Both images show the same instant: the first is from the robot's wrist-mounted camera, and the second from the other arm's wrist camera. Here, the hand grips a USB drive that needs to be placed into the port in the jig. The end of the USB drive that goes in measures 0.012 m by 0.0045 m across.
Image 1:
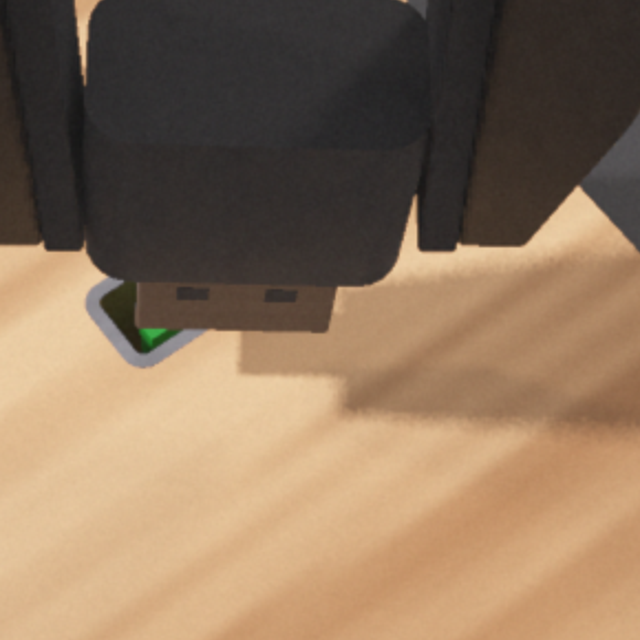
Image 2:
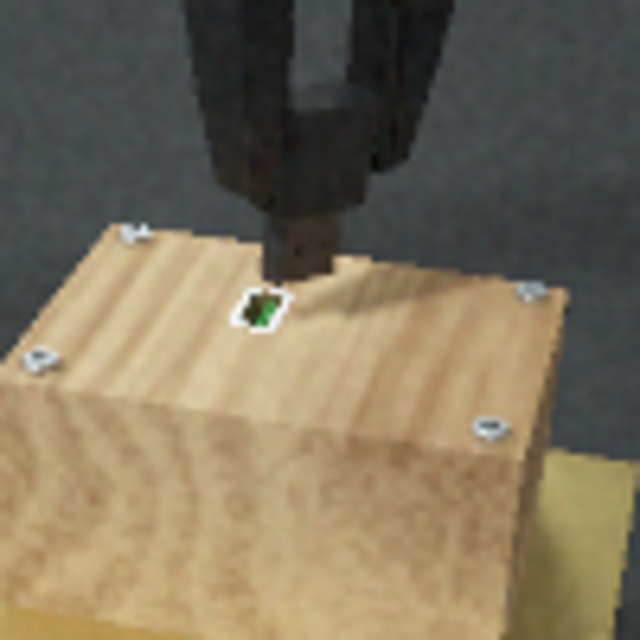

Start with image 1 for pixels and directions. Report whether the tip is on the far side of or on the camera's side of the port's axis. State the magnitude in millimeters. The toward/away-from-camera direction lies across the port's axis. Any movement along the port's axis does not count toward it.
5 mm to the camera's side

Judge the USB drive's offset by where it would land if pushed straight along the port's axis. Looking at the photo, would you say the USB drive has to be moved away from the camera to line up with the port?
Yes

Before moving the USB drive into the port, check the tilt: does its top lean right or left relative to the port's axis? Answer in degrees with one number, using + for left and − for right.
-2.7

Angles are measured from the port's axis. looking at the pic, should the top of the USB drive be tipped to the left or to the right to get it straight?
left

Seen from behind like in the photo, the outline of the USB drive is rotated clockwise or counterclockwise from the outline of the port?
clockwise

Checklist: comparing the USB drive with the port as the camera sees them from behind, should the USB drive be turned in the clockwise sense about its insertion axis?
No

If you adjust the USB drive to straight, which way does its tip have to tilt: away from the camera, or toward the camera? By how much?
Toward the camera, 2.4 degrees

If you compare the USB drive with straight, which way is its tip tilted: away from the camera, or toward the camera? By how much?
Away from the camera, 2.4 degrees

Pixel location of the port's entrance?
(196, 278)

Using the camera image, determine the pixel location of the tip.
(232, 299)

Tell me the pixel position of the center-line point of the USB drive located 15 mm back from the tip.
(245, 191)

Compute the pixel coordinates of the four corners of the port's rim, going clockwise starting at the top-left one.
(95, 300), (250, 200), (297, 255), (141, 358)

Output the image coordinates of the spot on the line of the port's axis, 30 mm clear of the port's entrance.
(189, 29)

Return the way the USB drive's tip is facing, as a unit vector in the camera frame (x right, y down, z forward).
[-0.08, 0.46, 0.88]

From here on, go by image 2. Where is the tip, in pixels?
(296, 276)

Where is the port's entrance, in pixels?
(260, 309)

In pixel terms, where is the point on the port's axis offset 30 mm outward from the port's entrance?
(272, 125)

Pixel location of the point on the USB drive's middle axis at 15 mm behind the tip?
(309, 184)

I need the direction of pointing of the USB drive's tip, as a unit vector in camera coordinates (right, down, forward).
[-0.15, 0.85, 0.51]

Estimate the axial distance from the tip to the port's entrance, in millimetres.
7

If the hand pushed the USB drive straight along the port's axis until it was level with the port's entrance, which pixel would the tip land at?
(293, 317)

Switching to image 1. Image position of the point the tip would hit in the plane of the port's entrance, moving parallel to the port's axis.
(232, 346)

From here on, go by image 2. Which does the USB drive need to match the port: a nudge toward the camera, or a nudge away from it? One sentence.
It needs a nudge away from the camera.

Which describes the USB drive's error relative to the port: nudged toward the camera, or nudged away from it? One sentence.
It's nudged toward the camera.

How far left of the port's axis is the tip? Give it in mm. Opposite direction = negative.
-5

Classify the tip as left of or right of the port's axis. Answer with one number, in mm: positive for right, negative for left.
5
